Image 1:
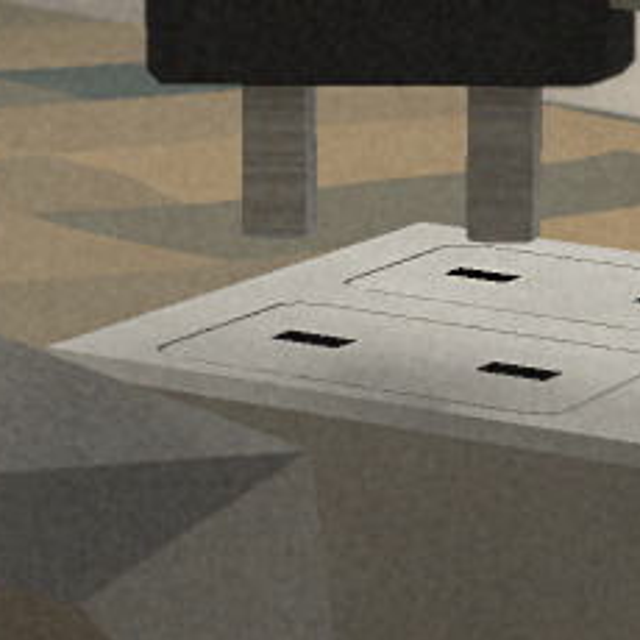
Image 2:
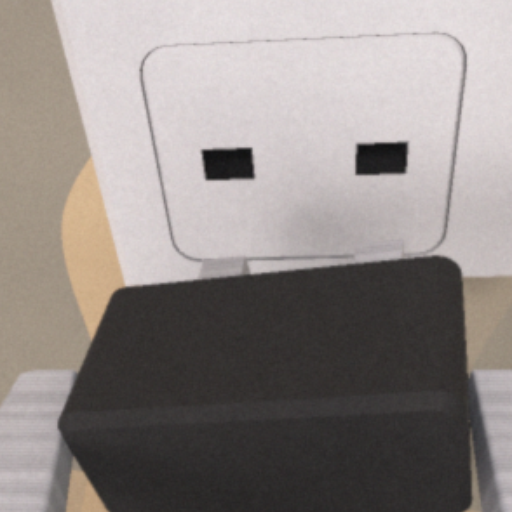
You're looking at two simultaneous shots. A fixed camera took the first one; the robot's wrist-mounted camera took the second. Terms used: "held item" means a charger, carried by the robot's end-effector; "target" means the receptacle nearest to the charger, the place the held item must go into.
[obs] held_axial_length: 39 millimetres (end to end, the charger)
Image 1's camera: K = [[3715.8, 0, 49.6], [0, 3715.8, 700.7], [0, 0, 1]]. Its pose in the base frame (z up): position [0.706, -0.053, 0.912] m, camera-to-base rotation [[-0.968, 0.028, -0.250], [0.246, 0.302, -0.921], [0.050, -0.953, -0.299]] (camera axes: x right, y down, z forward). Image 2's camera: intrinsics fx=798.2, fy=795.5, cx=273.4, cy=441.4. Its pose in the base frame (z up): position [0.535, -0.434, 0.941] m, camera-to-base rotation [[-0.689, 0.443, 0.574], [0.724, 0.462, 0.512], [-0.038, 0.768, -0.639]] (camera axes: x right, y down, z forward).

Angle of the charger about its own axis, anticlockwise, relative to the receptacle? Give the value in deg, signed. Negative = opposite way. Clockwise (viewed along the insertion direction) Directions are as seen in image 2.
9
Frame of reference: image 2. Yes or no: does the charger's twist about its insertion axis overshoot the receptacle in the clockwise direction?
No
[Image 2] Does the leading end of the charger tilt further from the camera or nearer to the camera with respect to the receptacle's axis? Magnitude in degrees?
1 degree further
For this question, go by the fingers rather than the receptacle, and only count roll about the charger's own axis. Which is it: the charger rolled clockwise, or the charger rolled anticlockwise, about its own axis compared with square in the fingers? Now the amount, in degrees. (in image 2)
13 degrees anticlockwise
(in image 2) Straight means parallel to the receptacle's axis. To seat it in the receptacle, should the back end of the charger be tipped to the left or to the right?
right
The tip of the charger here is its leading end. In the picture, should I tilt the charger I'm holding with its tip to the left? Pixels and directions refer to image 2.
Yes
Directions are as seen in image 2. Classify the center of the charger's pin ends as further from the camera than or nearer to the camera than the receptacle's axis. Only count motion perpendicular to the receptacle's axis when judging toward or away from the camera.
further
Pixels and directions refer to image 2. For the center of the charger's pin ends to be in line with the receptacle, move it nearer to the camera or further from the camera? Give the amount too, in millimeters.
7.7 mm nearer
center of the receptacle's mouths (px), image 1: (414,355)
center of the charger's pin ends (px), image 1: (390,239)
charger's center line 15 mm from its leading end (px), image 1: (390,80)
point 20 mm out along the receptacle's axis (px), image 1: (431,152)
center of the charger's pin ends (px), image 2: (302,259)
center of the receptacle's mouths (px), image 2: (304,161)
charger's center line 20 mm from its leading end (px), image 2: (285,355)
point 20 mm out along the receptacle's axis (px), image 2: (302,246)
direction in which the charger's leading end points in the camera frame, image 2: [0.13, -0.75, 0.65]
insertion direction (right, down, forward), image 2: [0.04, -0.77, 0.64]
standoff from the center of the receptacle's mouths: 12.5 mm
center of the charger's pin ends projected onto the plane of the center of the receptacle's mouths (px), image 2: (304,207)
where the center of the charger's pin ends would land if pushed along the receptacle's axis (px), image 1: (380,367)
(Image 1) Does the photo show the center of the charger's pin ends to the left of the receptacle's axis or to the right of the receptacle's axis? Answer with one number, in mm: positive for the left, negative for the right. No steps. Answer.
3.2
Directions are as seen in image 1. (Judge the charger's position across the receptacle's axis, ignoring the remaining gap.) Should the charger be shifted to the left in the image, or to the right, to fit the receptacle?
It should be shifted to the right.
